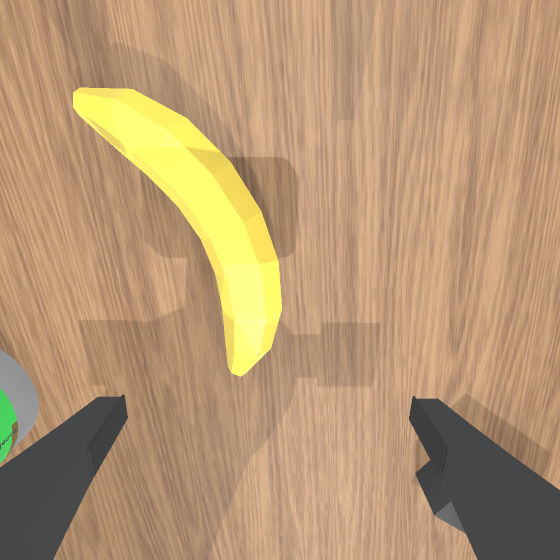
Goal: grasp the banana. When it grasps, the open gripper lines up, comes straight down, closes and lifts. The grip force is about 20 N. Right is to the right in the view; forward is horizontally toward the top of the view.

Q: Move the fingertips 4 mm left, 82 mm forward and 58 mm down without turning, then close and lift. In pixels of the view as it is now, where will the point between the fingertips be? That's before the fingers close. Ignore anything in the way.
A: (258, 99)

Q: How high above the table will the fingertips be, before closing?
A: 13 mm

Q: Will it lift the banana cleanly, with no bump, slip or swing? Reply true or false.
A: false

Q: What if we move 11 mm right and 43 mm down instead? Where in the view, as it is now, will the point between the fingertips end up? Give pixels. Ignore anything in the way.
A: (298, 331)

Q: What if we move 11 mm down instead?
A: (270, 381)

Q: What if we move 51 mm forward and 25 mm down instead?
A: (269, 201)

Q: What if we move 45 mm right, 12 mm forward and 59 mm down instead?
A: (378, 287)

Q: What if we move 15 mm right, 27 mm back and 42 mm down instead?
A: (308, 393)

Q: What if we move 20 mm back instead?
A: (270, 465)
